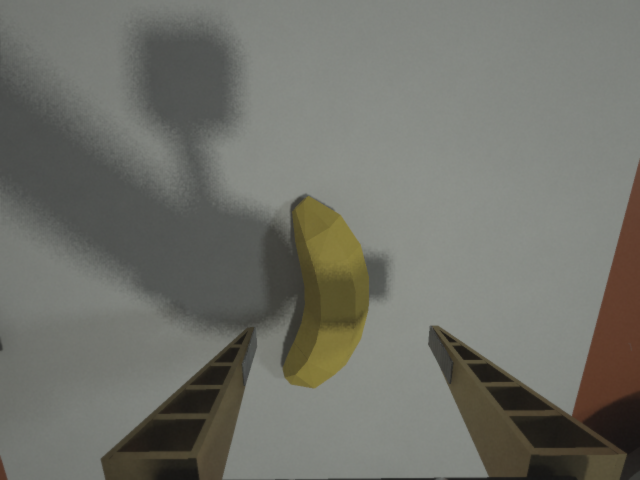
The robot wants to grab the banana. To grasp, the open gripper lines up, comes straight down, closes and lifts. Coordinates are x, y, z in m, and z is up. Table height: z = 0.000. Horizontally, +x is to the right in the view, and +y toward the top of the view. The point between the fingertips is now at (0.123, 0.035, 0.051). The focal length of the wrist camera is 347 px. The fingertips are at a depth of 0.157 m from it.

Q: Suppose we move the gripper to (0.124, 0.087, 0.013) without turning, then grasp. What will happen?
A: It slips out as the fingers close.

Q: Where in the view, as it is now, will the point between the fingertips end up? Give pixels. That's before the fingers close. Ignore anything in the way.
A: (340, 207)

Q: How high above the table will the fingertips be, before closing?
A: 0.013 m
